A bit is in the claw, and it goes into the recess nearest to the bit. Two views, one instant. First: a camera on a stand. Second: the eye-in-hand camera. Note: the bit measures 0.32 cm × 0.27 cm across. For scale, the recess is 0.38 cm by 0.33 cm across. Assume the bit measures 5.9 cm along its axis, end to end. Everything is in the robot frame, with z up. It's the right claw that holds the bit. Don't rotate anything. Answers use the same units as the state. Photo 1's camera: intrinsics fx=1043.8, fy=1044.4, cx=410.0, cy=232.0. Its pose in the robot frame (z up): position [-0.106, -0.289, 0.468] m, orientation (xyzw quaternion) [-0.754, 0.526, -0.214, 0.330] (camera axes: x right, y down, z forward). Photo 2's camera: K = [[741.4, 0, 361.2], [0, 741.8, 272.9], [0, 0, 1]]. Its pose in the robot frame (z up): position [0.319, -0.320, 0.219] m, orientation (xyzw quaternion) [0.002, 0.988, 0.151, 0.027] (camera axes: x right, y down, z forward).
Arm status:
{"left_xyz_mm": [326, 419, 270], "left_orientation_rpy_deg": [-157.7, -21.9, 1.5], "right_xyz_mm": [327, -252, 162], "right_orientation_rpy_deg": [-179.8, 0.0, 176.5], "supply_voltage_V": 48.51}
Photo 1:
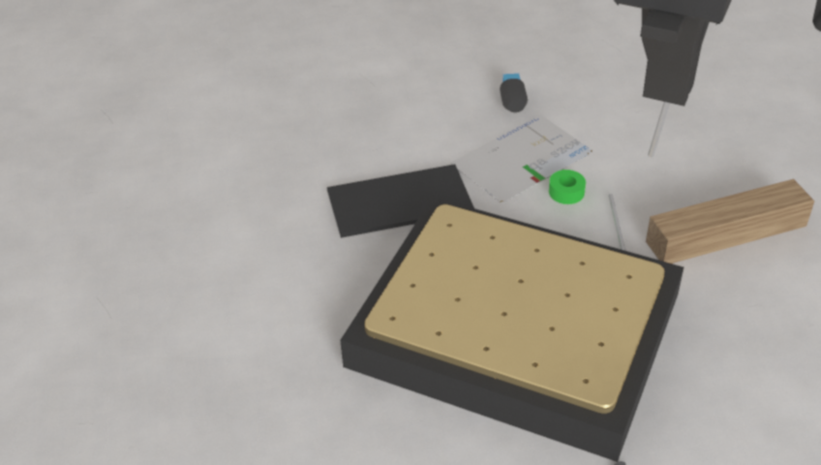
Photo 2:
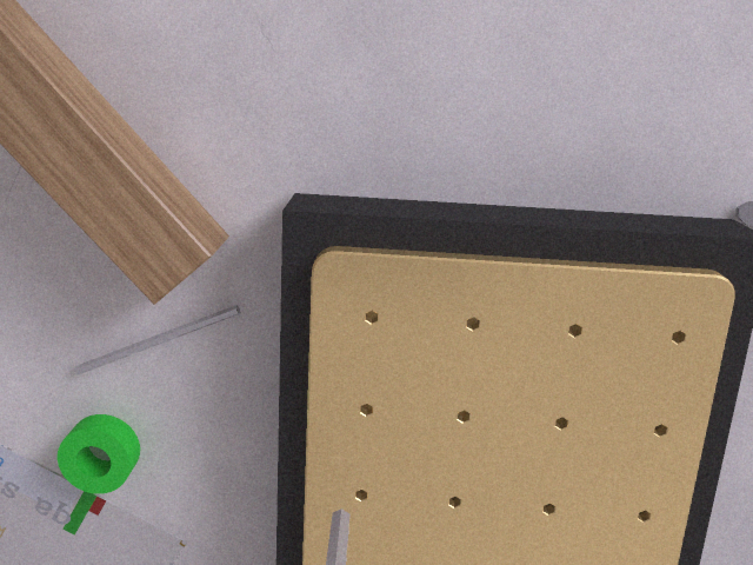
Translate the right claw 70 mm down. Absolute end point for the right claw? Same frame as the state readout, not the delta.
[327, -252, 92]
